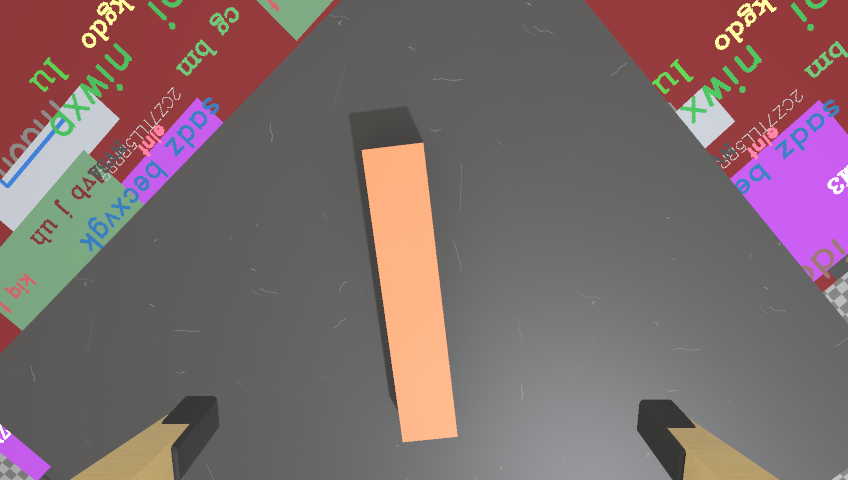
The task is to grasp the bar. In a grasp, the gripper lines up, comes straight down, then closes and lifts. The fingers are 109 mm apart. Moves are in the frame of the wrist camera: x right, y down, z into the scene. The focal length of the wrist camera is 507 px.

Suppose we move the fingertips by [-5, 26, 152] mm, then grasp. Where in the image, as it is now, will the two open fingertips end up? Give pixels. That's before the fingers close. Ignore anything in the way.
[319, 366] and [513, 367]

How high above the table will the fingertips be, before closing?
30 mm

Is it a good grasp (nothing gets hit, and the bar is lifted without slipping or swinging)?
No.
